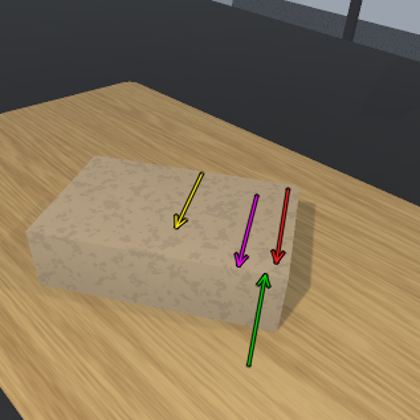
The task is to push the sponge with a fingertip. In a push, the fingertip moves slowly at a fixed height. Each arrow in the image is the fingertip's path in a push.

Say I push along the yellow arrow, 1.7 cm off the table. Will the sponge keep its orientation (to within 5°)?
Yes
